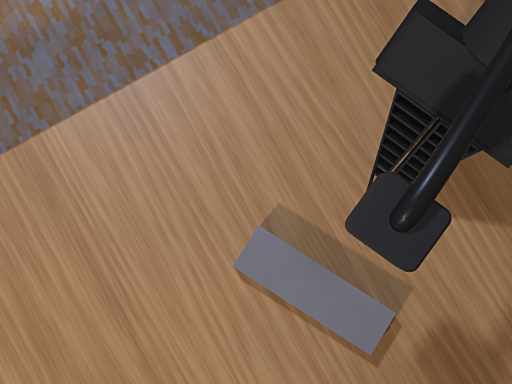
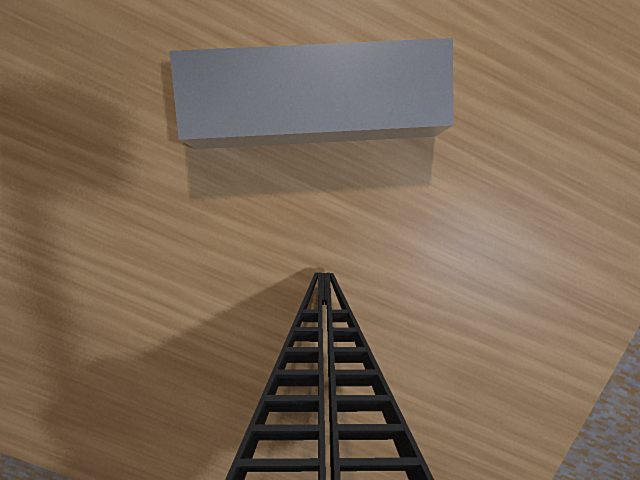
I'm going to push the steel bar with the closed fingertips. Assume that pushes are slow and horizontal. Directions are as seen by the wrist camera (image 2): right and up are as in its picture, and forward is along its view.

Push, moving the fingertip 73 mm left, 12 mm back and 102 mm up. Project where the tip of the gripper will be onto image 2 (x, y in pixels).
(168, 59)

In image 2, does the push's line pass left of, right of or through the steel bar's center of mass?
Left of it

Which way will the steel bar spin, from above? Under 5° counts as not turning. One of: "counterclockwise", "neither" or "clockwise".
clockwise
